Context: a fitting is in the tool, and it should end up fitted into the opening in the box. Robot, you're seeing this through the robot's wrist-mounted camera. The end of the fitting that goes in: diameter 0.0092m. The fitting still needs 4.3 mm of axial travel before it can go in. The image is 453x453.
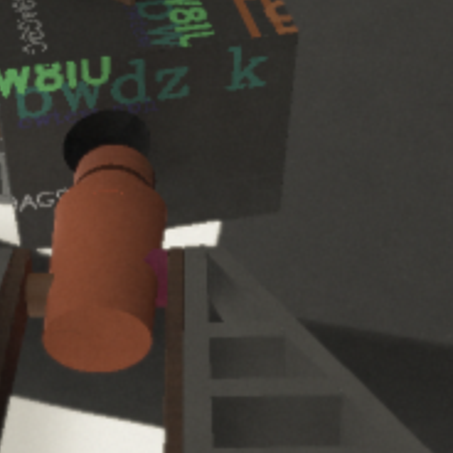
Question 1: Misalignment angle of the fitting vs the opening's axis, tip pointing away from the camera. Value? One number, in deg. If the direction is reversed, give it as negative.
+15

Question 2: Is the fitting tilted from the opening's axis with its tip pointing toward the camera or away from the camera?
away

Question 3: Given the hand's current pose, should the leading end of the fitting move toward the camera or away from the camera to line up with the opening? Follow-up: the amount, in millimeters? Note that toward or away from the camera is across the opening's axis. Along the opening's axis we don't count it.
toward, 1.4 mm

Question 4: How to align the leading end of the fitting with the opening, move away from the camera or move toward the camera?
toward

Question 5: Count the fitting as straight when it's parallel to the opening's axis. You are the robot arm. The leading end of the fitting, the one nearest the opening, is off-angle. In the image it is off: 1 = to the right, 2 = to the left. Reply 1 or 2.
1

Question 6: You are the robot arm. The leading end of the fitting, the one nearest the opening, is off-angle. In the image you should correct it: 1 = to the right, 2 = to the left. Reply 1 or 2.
2

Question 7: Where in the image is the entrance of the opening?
(107, 146)

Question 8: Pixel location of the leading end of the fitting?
(115, 179)

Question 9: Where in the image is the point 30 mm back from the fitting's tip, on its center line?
(97, 338)

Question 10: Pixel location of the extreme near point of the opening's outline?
(97, 111)

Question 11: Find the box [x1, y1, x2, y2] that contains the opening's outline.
[62, 109, 150, 180]

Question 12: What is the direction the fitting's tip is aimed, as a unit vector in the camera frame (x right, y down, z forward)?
[0.00, -0.57, 0.82]

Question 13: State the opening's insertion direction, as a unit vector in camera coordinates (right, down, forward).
[-0.23, -0.72, 0.65]

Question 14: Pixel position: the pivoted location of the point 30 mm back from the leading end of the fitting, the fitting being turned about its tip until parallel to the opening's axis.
(174, 382)

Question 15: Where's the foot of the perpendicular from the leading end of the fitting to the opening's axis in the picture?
(114, 169)

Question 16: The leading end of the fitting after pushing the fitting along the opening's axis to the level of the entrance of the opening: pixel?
(108, 155)

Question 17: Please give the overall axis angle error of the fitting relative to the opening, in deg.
19°
